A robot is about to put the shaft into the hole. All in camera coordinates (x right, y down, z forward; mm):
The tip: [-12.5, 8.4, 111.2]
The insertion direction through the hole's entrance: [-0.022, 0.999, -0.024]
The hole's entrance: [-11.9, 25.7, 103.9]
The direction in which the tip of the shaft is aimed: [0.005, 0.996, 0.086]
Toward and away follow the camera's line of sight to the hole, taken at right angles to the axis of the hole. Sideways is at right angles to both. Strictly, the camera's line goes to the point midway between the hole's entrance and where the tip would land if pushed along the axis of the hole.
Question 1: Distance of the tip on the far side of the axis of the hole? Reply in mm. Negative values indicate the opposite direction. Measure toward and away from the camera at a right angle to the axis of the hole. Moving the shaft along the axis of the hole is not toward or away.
6.9
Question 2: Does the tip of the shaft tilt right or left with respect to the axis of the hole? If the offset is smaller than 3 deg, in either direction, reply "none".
none
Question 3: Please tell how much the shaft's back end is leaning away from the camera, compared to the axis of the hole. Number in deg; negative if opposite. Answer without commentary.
-6
